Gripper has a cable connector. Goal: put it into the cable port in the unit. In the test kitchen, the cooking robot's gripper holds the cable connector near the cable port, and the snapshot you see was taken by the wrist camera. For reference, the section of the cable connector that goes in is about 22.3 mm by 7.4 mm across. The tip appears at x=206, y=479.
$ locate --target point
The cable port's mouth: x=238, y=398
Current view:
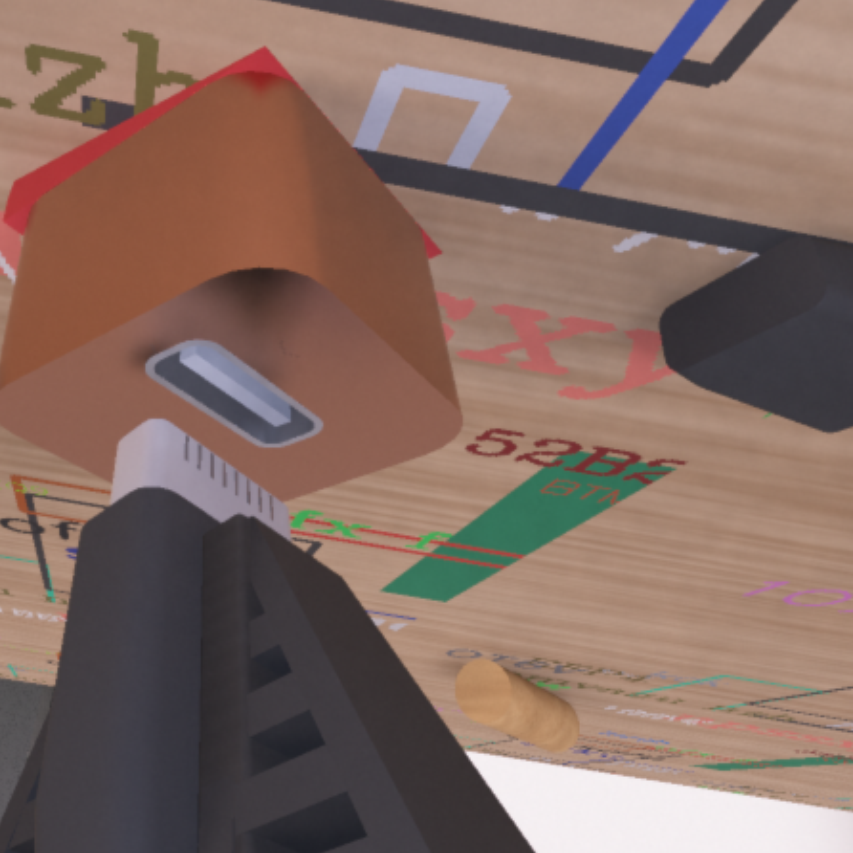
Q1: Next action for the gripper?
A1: Swing the cable connector's back end 15° to the far side, pivoting on its tip. Turn it 6° clockwise, as seen from its back end. Shift the cable connector 4 mm right and 6 mm to the near side. Then guide it straight in.
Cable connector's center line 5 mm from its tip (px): x=205, y=514
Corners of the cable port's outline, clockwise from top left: x=145, y=366, x=201, y=340, x=321, y=427, x=269, y=447
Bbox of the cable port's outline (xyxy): [145, 340, 321, 447]
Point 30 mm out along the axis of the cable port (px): x=245, y=681
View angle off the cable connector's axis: 49°
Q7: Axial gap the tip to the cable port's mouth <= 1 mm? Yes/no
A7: No
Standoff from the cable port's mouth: 7 mm
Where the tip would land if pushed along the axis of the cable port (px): x=206, y=424
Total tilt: 15°
